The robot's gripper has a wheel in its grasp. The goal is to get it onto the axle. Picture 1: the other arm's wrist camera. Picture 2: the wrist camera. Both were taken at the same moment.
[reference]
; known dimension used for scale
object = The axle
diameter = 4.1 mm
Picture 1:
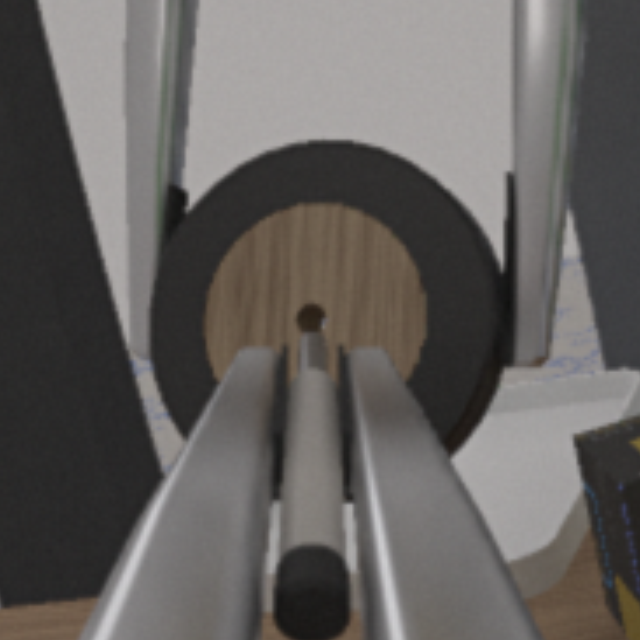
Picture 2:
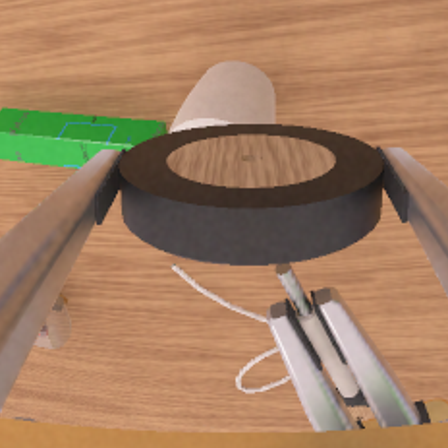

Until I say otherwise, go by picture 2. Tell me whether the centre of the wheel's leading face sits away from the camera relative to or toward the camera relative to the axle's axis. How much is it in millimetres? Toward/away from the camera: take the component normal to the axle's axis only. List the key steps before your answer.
Picture 2: leading end at (251, 208), axle at (282, 268)
Picture 1: leading end at (311, 319), axle at (313, 345)
Let g be the gap along the axis, d the offset away from picture 2's camera, and s the offset to the right in picture 2
s ≈ 0.2 mm
In picture 2 it looks 15.4 mm out along the axis: 0.67 g + 0.74 d = 15.4
In picture 1 it looks 4.2 mm out along the axis: 0.3 g - 0.93 d - 0.23 s = 4.2
Solving: g = 20.7 mm, d = 2.1 mm
=> away, 2.1 mm
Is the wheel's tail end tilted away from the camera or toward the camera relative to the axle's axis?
away
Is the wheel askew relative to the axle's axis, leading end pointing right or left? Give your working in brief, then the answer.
Leading end at (251, 208)
10 mm back along its center line: (251, 167)
If it were straight, that would be at (235, 178)
The difference has a component of 19.2 px right
At about 4.5 px/mm, that's 19.2 / 4.5 = 4.3 mm
Its tail end leans asin(4.3 / 10) = 25° that way, so its leading end points left
=> left
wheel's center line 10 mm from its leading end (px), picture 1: (332, 325)
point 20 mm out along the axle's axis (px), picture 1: (313, 307)
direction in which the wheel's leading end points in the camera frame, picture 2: [0.01, 0.99, 0.17]
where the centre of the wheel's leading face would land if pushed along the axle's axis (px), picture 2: (280, 262)
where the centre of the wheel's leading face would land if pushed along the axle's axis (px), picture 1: (310, 359)
